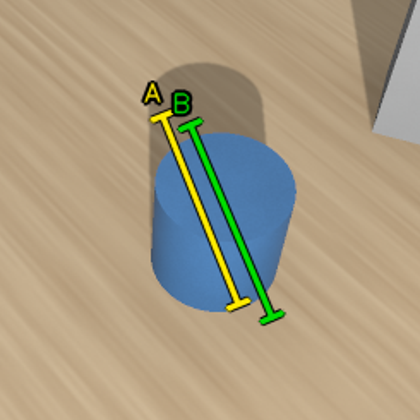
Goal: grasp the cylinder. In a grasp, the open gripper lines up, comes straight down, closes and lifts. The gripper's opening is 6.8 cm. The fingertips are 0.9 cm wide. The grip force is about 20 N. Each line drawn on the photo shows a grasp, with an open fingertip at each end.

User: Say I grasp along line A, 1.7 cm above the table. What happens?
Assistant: It's held firmly, and lifts cleanly.
